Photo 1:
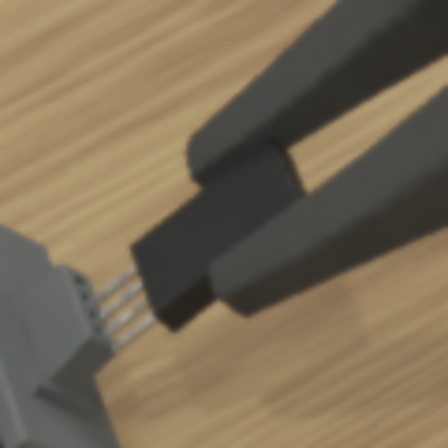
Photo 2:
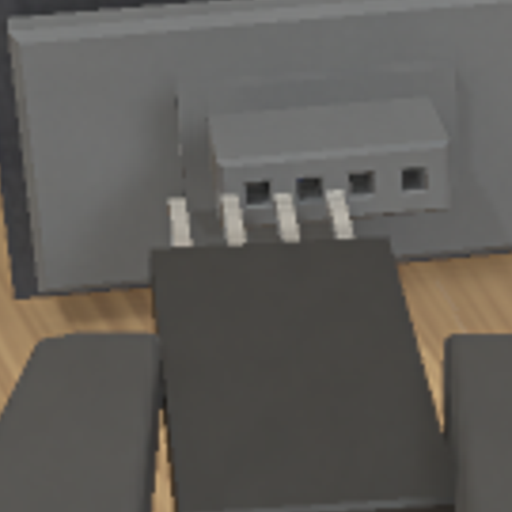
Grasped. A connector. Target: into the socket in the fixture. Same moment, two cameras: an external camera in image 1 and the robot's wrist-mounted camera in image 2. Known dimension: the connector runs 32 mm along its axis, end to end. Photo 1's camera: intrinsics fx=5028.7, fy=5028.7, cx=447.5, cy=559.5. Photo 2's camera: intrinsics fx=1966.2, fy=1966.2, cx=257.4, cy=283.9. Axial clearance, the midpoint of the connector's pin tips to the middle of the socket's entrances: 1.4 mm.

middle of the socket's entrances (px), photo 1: (90, 305)
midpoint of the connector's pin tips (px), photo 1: (105, 325)
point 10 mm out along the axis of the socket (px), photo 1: (138, 254)
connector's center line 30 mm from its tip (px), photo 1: (282, 187)
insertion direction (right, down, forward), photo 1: [-0.66, 0.66, 0.37]
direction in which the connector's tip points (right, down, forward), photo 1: [-0.78, 0.58, 0.24]
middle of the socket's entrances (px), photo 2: (336, 187)
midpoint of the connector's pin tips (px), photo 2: (255, 201)
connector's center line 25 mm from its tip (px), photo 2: (303, 450)
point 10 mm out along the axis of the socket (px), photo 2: (357, 250)
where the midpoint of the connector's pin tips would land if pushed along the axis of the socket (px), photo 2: (253, 192)
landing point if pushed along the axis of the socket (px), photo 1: (99, 332)
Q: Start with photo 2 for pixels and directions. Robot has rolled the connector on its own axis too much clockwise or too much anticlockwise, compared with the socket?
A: clockwise
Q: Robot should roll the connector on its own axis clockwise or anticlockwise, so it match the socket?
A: anticlockwise
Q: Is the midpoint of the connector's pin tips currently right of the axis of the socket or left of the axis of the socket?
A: left
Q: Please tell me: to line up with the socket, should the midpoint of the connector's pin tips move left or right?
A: right
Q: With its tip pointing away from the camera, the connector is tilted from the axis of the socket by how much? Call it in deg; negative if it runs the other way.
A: -10
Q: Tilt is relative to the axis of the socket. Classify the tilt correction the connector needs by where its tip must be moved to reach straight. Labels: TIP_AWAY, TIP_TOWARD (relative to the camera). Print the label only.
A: TIP_AWAY
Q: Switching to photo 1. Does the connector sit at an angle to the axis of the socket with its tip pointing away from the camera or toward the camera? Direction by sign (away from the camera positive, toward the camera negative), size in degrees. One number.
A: -7
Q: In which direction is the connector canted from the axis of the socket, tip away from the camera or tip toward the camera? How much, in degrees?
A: toward, 7°
